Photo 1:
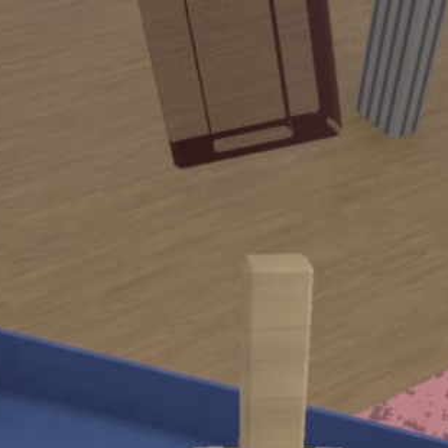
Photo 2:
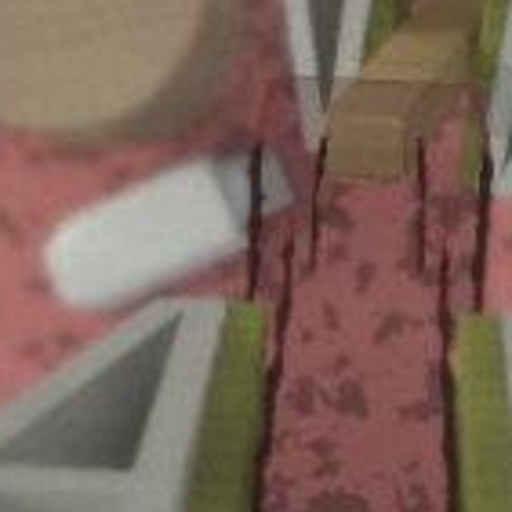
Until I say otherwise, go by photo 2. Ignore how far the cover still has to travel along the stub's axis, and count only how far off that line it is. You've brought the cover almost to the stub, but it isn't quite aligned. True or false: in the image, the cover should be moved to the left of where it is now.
True
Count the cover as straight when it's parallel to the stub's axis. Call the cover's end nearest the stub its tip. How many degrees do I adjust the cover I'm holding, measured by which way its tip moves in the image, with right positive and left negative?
12°
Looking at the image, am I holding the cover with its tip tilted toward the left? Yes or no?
Yes
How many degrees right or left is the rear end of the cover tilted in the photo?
12° right.
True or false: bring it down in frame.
True
